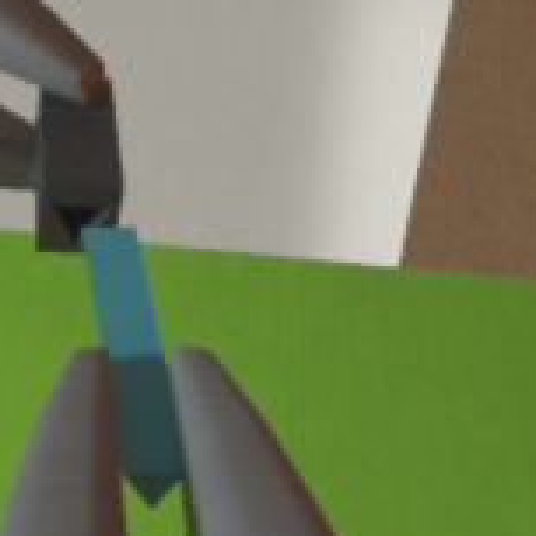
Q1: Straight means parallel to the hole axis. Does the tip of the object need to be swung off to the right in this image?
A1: Yes.

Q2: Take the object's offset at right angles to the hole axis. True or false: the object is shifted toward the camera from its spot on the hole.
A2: True

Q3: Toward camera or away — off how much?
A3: 1 mm toward the camera.

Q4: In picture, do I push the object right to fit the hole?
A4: No
